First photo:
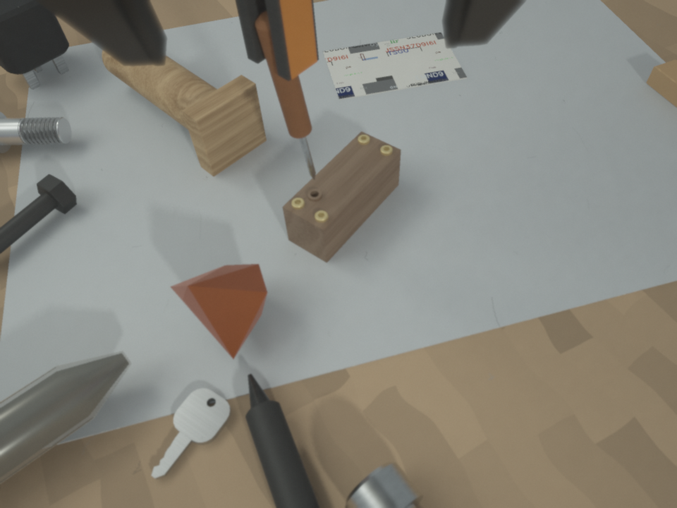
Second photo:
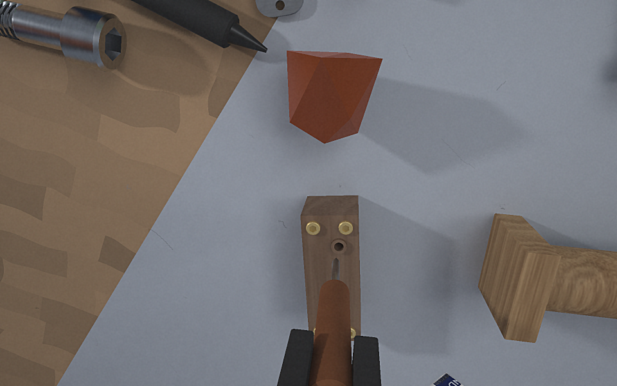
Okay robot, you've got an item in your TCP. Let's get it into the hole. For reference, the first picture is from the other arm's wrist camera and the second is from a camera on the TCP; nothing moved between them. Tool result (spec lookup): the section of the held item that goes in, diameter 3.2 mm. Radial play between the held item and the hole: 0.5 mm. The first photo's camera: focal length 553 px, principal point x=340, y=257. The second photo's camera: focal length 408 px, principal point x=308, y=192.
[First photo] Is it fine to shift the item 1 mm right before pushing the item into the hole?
Not yet. That move goes the wrong way. Tilt the item's tail end 6° right and 3° farther from the camera, pivoting on its tip. Shift the item 1 mm left. Then guide it straight in.
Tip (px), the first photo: x=314, y=179
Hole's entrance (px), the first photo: x=314, y=194
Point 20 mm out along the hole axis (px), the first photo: x=311, y=164
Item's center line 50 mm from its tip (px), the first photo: x=291, y=98
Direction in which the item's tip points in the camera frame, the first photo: [0.14, 0.52, 0.84]
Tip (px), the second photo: x=336, y=258
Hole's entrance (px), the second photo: x=338, y=246
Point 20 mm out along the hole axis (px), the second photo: x=336, y=269
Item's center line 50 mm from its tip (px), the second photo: x=333, y=318
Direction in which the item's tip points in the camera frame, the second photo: [0.08, -0.21, 0.97]
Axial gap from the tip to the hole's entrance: 10 mm
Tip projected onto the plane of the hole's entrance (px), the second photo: x=337, y=247
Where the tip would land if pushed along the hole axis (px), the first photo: x=316, y=194
